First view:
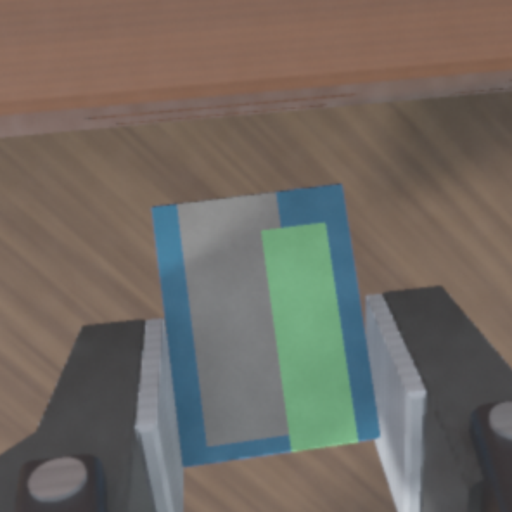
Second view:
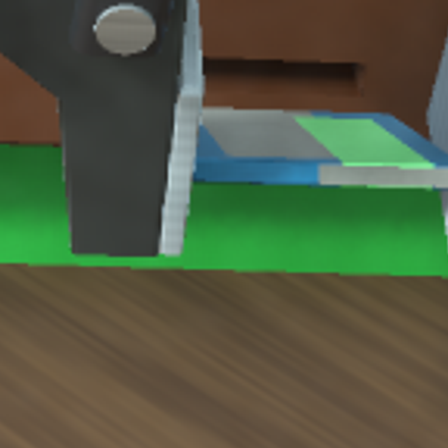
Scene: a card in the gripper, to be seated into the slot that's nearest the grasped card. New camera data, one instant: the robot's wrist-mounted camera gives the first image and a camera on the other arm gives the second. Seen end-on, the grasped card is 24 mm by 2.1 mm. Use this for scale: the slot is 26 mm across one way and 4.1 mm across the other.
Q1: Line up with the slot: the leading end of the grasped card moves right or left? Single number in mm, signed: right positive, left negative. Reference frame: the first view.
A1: -2.0
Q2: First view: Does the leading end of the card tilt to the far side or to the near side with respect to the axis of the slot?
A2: Far side
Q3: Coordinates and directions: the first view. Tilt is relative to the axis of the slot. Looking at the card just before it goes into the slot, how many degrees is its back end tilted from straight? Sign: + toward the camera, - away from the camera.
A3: +19°
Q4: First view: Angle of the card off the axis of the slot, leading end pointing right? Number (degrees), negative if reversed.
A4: -2
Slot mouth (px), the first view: [222, 114]
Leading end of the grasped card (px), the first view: [247, 196]
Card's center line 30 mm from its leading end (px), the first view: [280, 435]
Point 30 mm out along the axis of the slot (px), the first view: [248, 347]
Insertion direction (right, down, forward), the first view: [-0.09, -0.98, -0.20]
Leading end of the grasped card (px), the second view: [273, 120]
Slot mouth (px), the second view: [245, 76]
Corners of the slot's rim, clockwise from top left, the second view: [126, 53], [366, 63], [361, 97], [124, 88]
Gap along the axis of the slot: 10.3 mm
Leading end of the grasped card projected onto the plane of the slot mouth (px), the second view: [263, 75]
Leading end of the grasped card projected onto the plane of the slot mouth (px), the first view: [238, 113]
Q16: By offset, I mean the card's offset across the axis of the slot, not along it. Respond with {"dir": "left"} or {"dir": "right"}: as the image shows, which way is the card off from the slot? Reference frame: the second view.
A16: {"dir": "right"}
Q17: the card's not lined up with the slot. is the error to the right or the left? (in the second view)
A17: to the right
